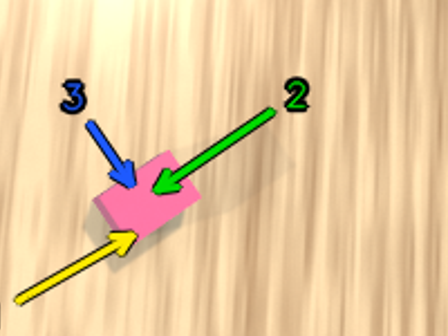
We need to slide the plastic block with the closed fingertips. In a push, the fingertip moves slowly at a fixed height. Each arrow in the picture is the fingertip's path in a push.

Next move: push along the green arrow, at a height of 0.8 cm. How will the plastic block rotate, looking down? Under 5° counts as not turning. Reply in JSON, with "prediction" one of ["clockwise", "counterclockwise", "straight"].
{"prediction": "straight"}
